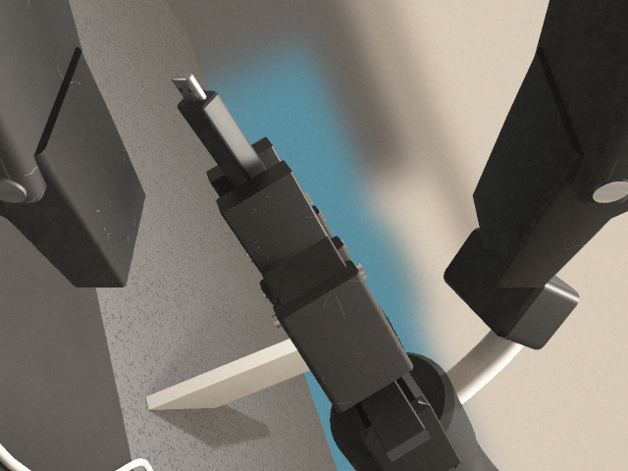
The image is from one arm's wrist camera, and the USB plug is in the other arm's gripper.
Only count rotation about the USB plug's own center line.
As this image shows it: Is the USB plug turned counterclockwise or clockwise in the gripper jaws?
counterclockwise
